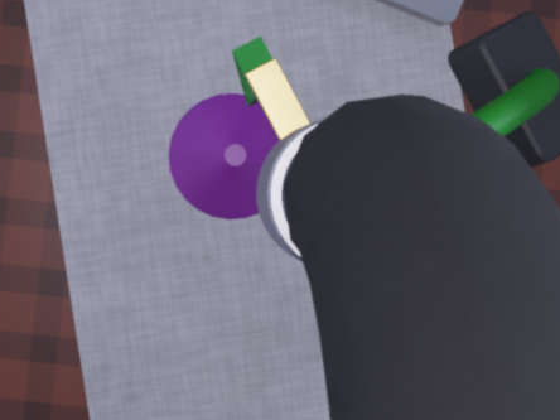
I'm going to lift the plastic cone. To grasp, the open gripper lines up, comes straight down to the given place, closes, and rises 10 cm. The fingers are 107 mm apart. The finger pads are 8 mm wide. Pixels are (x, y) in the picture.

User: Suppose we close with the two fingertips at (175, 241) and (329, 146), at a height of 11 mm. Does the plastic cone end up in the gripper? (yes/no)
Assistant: no
